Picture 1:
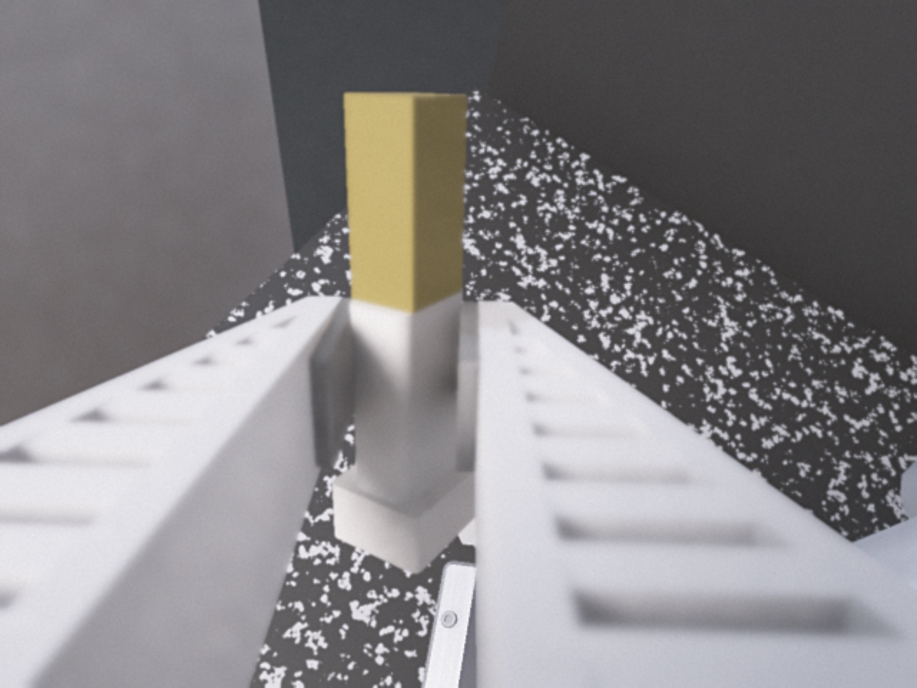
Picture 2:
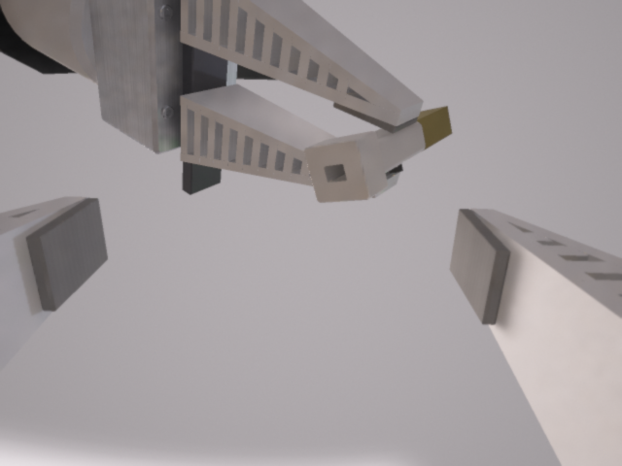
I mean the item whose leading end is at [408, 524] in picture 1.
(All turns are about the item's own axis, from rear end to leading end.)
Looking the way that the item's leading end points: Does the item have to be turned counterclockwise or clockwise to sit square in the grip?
counterclockwise
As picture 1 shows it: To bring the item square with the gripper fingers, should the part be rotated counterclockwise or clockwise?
counterclockwise
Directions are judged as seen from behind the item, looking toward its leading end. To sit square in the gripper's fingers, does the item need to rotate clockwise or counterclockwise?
counterclockwise
